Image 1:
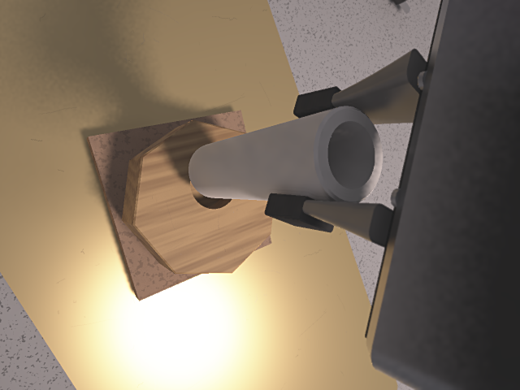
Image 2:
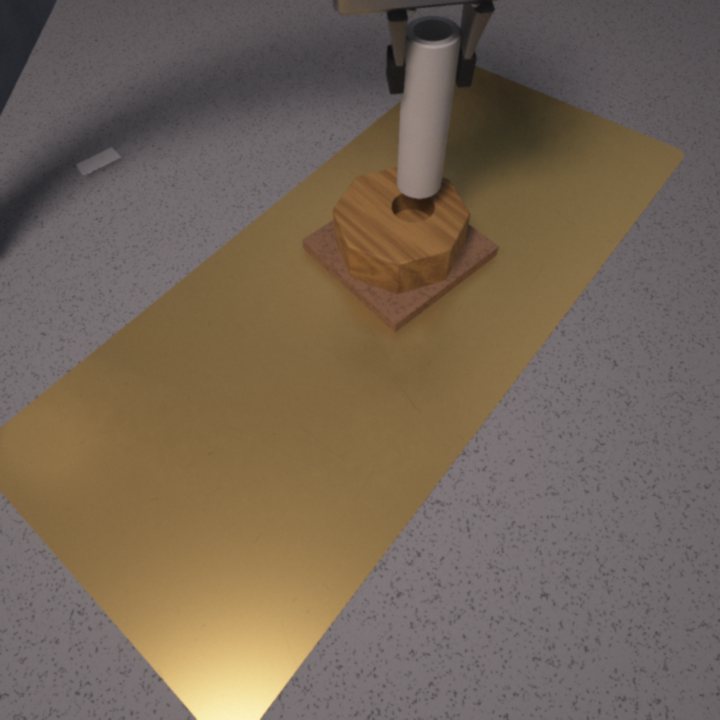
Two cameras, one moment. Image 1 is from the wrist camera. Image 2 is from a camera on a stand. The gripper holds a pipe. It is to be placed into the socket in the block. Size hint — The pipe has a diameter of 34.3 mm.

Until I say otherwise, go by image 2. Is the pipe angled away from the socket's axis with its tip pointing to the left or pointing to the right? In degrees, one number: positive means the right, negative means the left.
0
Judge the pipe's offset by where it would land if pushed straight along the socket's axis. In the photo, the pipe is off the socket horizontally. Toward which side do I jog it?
The left side
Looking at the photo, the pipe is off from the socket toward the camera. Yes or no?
No
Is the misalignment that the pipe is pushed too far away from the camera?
Yes
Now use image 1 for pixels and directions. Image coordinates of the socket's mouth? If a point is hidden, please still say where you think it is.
(214, 183)
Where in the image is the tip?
(214, 170)
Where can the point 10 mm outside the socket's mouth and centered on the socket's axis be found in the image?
(220, 183)
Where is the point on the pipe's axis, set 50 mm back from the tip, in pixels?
(255, 166)
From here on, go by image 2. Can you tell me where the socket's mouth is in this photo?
(413, 206)
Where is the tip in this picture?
(418, 182)
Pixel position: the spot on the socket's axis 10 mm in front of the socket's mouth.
(413, 197)
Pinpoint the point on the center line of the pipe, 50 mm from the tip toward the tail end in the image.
(424, 125)
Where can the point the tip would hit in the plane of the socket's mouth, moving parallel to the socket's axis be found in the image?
(417, 197)
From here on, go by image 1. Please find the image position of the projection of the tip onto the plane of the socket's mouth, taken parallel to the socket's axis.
(204, 171)
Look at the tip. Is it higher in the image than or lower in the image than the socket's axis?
Higher
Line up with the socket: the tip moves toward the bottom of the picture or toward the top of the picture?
Down
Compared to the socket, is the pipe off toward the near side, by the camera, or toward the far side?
Toward the near side, 6.5 mm.
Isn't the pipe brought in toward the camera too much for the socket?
Yes
